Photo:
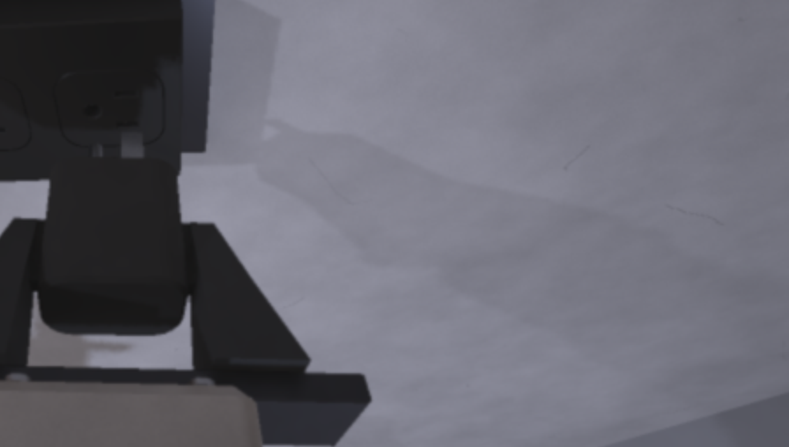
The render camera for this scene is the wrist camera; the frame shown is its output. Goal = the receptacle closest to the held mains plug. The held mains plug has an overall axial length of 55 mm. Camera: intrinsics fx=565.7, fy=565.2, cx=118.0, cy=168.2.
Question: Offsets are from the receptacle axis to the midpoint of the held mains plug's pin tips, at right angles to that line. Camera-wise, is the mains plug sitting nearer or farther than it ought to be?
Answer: farther

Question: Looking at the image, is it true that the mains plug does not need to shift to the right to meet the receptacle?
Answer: Yes

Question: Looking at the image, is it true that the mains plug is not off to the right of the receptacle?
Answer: No

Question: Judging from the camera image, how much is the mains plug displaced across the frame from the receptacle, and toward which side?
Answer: 1.5 mm toward the right

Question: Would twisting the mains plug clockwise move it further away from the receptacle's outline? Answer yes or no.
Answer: Yes
